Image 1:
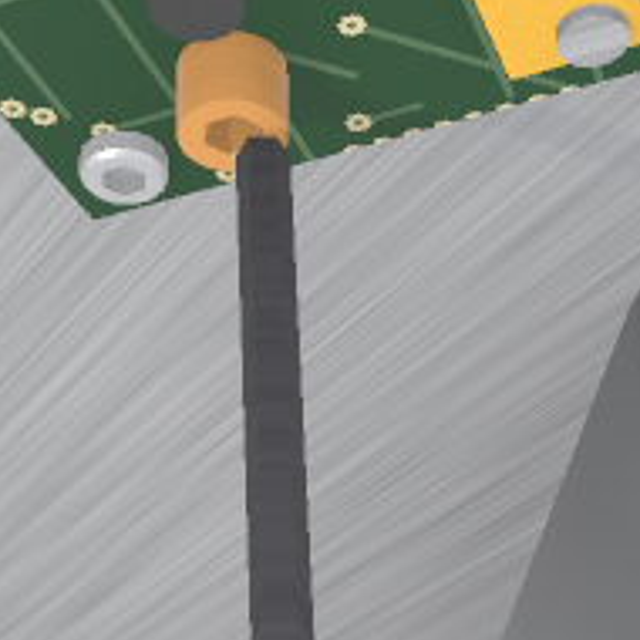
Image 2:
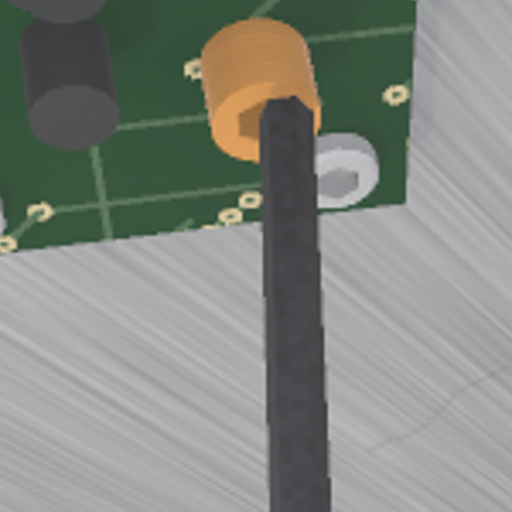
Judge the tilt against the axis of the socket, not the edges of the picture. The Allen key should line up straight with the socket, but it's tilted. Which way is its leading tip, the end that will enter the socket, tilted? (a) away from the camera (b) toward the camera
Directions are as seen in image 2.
a

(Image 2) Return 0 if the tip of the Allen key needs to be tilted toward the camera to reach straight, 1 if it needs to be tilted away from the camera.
0

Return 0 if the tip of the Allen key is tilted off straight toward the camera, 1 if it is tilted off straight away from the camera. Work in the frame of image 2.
1

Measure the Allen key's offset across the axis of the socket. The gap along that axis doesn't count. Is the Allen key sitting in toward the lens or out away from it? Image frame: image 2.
in

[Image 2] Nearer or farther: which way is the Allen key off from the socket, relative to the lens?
Nearer

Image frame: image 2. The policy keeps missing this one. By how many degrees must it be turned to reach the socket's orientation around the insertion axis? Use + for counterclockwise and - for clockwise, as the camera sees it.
21°

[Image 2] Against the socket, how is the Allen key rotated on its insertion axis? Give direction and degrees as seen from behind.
Clockwise 21°

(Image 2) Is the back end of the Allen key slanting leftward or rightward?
It slants leftward.

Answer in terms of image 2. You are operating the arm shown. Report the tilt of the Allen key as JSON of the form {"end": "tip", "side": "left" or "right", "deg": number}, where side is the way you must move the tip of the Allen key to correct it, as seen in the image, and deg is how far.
{"end": "tip", "side": "left", "deg": 7}

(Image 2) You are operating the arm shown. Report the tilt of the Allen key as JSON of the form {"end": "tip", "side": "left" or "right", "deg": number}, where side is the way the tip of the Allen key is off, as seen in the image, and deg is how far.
{"end": "tip", "side": "right", "deg": 7}

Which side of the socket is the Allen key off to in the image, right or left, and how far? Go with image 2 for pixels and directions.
Right, 1.4 mm

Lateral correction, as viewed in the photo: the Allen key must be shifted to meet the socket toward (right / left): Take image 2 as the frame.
Left
